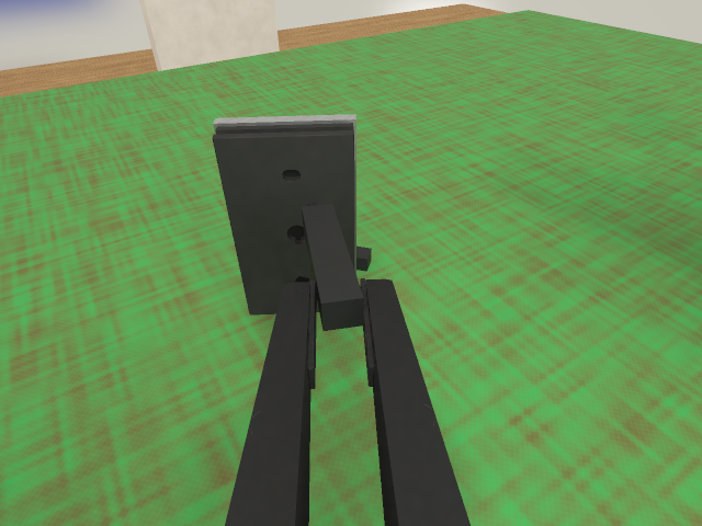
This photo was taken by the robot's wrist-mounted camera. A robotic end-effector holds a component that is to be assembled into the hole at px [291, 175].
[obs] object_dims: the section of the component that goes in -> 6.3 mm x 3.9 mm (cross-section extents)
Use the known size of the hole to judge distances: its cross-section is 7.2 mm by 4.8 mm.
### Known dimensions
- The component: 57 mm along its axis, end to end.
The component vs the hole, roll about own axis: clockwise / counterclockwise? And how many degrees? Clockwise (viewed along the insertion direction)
0°
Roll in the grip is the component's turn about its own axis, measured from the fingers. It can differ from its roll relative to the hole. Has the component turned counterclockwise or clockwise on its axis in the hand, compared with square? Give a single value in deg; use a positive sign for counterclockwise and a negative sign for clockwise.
0
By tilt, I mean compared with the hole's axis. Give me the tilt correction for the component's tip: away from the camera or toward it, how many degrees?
Toward the camera, 6°
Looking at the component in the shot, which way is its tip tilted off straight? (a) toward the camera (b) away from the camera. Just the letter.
b
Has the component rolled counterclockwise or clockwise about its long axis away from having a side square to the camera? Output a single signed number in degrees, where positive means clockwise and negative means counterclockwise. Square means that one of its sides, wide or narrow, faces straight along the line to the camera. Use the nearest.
+9
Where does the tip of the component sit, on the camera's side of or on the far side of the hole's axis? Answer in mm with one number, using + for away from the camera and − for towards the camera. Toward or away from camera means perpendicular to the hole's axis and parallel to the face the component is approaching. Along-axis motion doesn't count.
-3.3
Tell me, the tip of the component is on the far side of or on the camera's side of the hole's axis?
camera's side
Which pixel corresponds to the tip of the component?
(315, 207)
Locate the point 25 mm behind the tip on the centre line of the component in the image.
(325, 245)
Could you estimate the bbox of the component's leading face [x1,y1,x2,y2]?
[306, 201, 324, 212]
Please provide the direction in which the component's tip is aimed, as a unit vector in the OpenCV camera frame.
[-0.18, -0.54, 0.82]
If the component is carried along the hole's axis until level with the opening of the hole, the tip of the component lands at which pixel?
(316, 170)
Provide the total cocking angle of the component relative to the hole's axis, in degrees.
9°
